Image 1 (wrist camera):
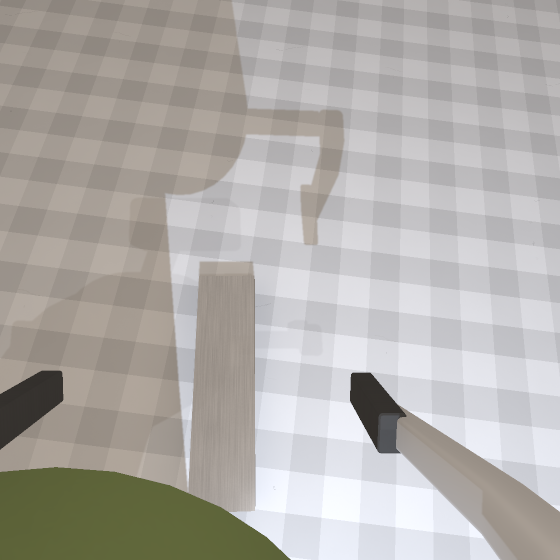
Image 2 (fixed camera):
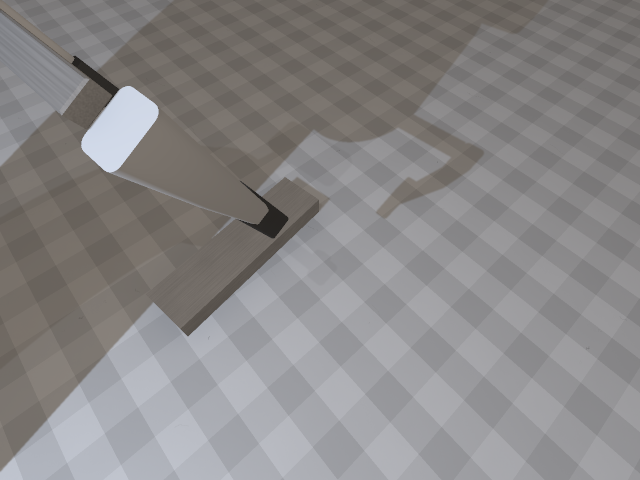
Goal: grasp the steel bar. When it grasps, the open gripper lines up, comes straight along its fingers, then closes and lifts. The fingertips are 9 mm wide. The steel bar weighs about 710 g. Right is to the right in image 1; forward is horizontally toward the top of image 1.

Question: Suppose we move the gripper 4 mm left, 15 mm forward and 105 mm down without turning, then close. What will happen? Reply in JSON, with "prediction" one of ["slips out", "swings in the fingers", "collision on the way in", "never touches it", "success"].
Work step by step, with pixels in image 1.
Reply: Open fingertips: [139, 376] and [308, 377]
Their height above the table: 9 mm
Way in: clear.
The fingers overlap it by 11 mm from their tips.
Width at the pads: 37 mm
Once gripped, the pads press on it head-on.
Weight: about 710 g
Center of mass: [225, 383]
The pads can hold that.
Answer: {"prediction": "success"}

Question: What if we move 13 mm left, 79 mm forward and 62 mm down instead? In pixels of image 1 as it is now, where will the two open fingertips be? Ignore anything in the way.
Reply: [114, 257] and [298, 260]

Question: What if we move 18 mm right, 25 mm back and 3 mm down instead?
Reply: [104, 459] and [398, 458]

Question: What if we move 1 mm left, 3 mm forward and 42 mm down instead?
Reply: [103, 387] and [328, 388]

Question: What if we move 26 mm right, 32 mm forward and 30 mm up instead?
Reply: [119, 280] and [436, 285]
